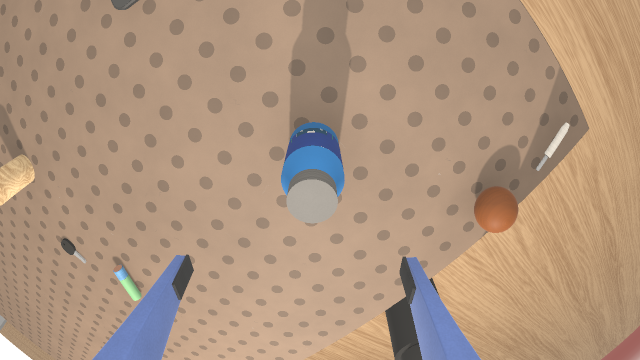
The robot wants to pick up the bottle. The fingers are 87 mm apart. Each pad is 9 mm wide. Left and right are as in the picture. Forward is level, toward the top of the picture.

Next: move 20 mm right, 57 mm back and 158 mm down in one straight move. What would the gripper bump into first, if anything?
The table

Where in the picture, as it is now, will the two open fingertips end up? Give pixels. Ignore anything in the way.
(282, 193) and (374, 193)
